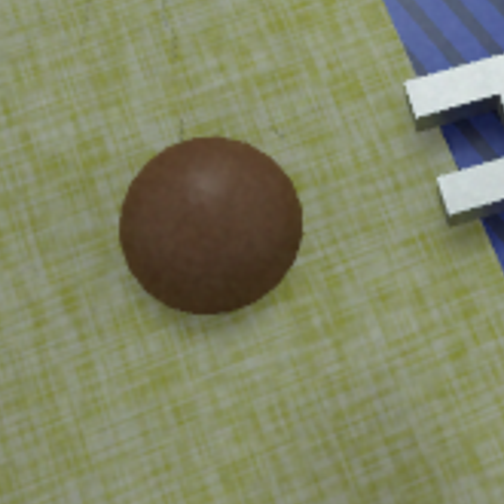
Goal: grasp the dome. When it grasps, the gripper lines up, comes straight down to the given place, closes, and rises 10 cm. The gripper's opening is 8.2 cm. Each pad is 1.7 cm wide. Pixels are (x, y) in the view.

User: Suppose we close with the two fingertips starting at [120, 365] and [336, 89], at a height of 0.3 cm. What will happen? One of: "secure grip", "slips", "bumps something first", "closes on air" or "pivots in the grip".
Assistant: secure grip
